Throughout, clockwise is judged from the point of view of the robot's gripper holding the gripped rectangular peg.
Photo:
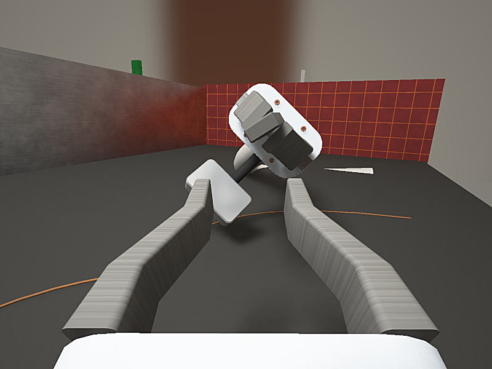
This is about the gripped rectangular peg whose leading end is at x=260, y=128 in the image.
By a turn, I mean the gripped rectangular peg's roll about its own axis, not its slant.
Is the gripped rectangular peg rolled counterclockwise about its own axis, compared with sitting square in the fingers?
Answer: yes
